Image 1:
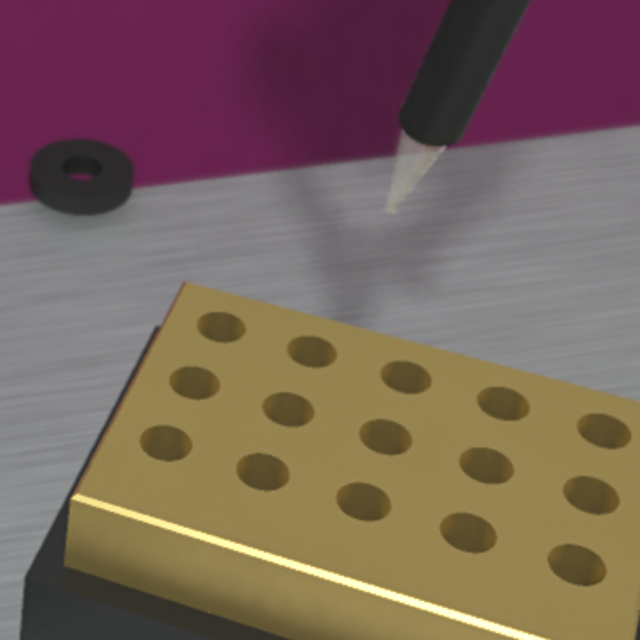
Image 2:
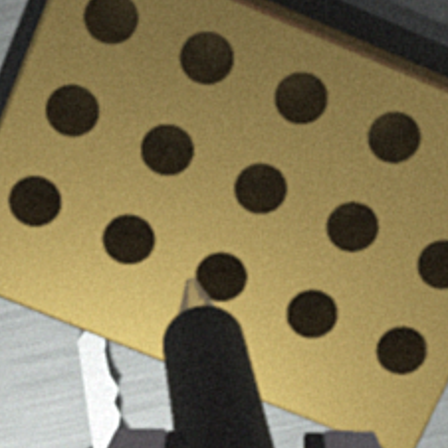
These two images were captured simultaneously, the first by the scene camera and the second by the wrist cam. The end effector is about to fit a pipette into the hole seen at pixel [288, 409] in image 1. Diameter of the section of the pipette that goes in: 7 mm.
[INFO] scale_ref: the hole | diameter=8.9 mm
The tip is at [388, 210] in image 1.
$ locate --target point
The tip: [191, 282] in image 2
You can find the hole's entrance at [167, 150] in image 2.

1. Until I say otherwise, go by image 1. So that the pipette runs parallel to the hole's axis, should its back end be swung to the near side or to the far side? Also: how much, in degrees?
Far side, 3 degrees
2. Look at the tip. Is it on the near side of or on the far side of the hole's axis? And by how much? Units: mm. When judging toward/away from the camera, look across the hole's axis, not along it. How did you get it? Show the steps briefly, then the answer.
Image 1: tip at [388, 210], hole at [288, 409]
Image 2: tip at [191, 282], hole at [167, 150]
Let g be the gap along the axis, d the offset away from image 1's camera, and s the offset to the right in image 1
s ≈ 8.0 mm
In image 1 it looks 32.3 mm out along the axis: 0.75 g + 0.66 d - 0.01 s = 32.3
In image 2 it looks 15.4 mm out along the axis: 0.24 g - 0.97 d + 0.01 s = 15.4
Solving: g = 46.9 mm, d = -4.2 mm
Answer: Near side, 4.2 mm
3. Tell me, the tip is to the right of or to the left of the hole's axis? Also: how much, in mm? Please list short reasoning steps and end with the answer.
Tip at [388, 210], hole at [288, 409]
Gap along the axis ≈ 47.0 mm
Pushed straight in, it lands at [331, 436]
Its miss has a component of 48.4 px right
Scale that way ≈ 6.02 px/mm
Offset = 48.4 / 6.02 = 8.0 mm
Answer: Right, 8.0 mm
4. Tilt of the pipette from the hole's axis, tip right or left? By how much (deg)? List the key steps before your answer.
Tip at [388, 210]
30 mm back along its center line: [467, 46]
If it were straight, that would be at [433, 32]
The difference has a component of 36.2 px right
At about 7.58 px/mm, that's 36.2 / 7.58 = 4.8 mm
Its back end leans asin(4.8 / 30) = 9° that way, so its tip points left
Answer: Left, 9 degrees
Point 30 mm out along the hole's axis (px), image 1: [319, 271]
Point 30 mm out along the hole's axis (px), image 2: [152, 197]
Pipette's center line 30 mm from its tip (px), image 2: [215, 402]
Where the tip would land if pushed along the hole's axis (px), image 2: [205, 189]
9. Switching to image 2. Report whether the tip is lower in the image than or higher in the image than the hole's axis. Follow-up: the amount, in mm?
Lower, 6.7 mm
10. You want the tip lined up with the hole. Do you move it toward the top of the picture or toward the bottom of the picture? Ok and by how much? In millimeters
Up, 6.7 mm
